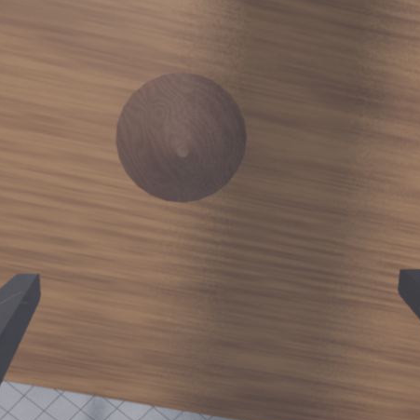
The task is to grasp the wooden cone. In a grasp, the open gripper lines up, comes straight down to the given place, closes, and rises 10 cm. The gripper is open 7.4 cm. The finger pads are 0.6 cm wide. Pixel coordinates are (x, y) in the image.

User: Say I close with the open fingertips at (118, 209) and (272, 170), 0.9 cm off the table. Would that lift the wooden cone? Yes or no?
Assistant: No
